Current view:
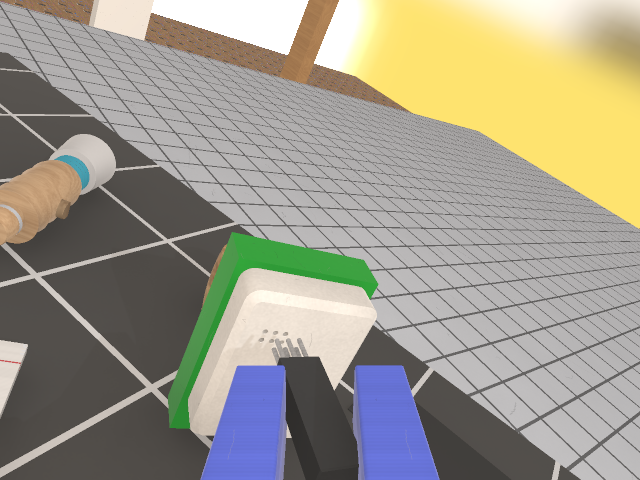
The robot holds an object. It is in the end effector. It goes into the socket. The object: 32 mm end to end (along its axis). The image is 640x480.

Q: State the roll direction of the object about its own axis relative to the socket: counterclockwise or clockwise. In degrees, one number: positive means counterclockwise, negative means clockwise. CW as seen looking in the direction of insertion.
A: 7

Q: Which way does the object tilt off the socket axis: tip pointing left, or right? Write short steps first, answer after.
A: Tip at [286, 344]
30 mm back along its center line: [335, 469]
If it were straight, that would be at [326, 470]
The difference has a component of 8.3 px right
At about 5.98 px/mm, that's 8.3 / 5.98 = 1.4 mm
Its back end leans asin(1.4 / 30) = 3° that way, so its tip points left
So: left

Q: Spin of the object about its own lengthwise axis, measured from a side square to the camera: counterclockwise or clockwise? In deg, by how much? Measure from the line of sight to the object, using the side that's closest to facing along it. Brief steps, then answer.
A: Across its tip, its midline runs from [273, 344] to [298, 344]
Square to the camera, that would run from [273, 349] to [299, 339]
So it's rolled about 30° clockwise
So: 30° clockwise

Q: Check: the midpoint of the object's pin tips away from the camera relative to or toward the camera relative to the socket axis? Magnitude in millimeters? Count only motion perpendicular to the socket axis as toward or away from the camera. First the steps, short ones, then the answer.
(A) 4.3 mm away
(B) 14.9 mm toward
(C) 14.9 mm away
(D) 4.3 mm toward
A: Tip at [286, 344], socket at [273, 337]
Gap along the axis ≈ 7.3 mm
Pushed straight in, it lands at [279, 321]
Its miss has a component of 13.6 px toward the camera
Scale that way ≈ 3.14 px/mm
Offset = 13.6 / 3.14 = 4.3 mm
So: D

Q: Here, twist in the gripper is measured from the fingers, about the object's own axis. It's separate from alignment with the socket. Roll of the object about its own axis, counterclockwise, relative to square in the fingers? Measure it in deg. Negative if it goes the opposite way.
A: -18
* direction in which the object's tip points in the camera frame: [-0.33, -0.55, 0.77]
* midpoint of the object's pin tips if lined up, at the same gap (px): [280, 360]
